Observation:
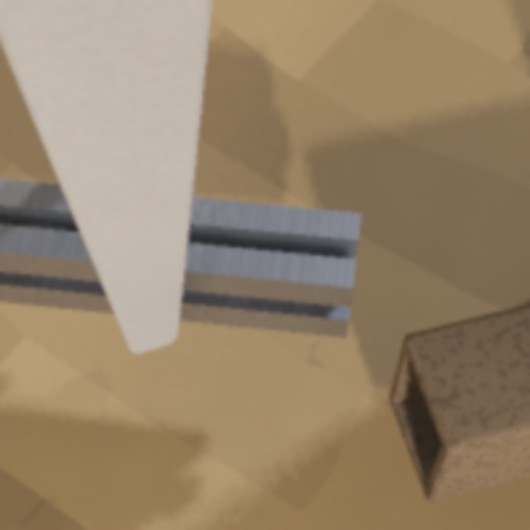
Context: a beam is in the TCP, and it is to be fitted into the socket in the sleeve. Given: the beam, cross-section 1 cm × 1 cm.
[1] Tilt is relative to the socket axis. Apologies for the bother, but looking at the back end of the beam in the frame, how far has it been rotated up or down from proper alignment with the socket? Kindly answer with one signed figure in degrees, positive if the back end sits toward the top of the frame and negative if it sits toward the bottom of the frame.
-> +20°

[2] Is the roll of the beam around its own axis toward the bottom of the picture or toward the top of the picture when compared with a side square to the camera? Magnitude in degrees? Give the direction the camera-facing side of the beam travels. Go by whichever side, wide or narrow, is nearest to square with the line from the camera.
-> 36 degrees up

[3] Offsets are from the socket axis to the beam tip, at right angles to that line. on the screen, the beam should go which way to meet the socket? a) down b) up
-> a

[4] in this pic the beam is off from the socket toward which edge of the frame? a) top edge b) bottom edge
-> a

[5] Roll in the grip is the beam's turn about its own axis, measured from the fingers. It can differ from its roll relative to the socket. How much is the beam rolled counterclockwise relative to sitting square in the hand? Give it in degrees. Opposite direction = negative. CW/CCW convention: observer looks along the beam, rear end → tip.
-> 0

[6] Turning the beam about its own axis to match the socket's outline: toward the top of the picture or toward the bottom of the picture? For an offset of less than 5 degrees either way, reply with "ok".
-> ok

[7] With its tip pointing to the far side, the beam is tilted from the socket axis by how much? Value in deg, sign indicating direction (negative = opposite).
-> -12

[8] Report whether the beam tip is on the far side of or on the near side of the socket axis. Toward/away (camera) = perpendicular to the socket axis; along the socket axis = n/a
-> Far side

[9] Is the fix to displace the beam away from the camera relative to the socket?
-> No
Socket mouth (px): (416, 422)
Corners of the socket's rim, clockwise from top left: (407, 355), (441, 443), (425, 485), (394, 403)
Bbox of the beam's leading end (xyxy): [346, 213, 361, 338]
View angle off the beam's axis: 90 degrees
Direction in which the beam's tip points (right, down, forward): [0.99, 0.11, -0.06]
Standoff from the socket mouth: 2.2 mm
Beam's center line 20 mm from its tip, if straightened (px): (184, 317)
